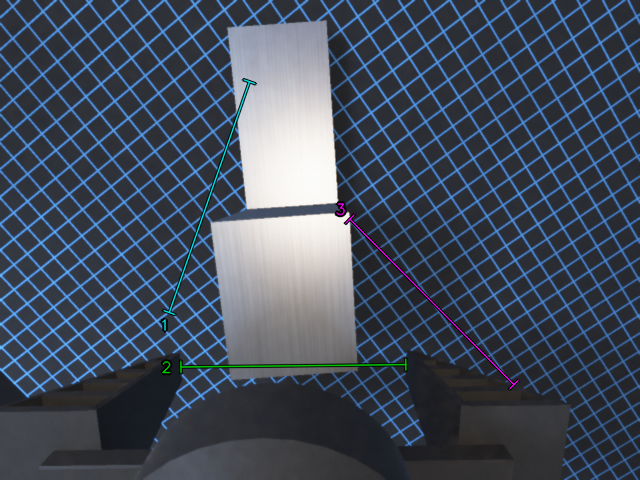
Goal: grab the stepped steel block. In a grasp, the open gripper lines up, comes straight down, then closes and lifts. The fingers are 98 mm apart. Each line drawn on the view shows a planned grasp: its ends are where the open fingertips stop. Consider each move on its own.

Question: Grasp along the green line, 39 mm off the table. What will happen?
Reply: It slips out as the fingers close.

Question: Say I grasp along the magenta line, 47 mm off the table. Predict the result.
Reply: A finger hits the stepped steel block on the way in.
